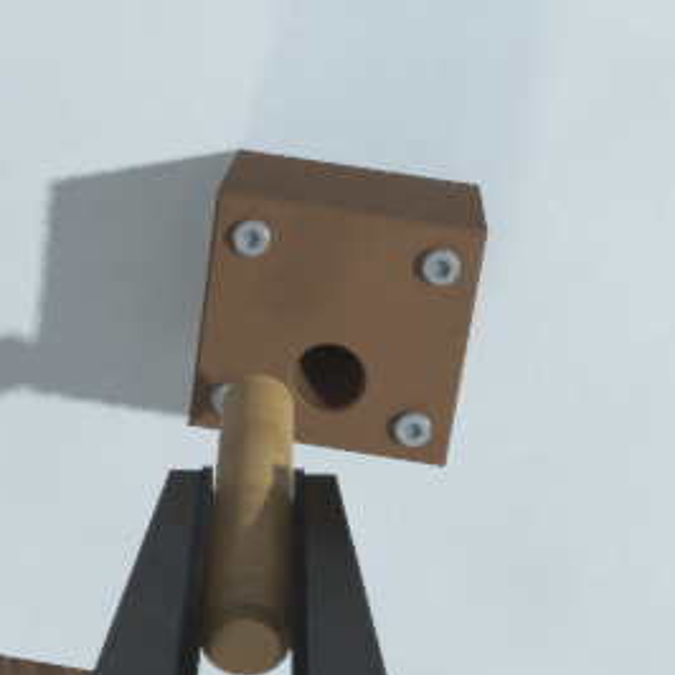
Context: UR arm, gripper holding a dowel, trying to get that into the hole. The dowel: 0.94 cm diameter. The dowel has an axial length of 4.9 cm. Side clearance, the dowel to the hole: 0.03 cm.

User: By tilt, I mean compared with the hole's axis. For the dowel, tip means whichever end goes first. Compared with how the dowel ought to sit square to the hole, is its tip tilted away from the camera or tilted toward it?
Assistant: Toward it
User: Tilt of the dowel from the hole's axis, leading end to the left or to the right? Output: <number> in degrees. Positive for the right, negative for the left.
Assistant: -6
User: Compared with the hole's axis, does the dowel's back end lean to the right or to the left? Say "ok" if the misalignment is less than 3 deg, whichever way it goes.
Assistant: right
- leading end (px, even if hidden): [257, 401]
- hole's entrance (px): [328, 378]
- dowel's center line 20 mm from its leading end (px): [253, 486]
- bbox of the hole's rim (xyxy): [292, 345, 363, 411]
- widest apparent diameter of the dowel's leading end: 53 px
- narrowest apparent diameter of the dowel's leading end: 46 px
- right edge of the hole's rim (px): [363, 385]
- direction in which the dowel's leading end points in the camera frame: [0.02, -0.38, 0.92]
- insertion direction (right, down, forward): [0.09, -0.26, 0.96]
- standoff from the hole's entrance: 9.6 mm
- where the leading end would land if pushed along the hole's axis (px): [264, 374]
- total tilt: 9 deg
